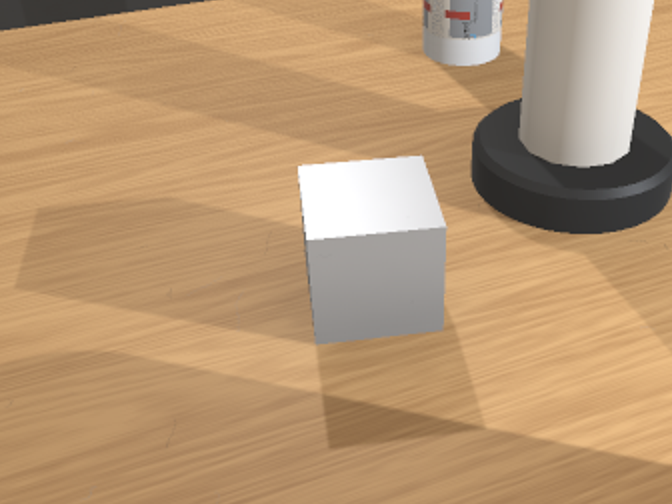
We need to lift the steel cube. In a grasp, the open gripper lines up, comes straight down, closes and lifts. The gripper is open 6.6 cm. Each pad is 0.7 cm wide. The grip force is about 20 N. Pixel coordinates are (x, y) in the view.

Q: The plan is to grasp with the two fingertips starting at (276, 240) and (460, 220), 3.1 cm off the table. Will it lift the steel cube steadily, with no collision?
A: Yes
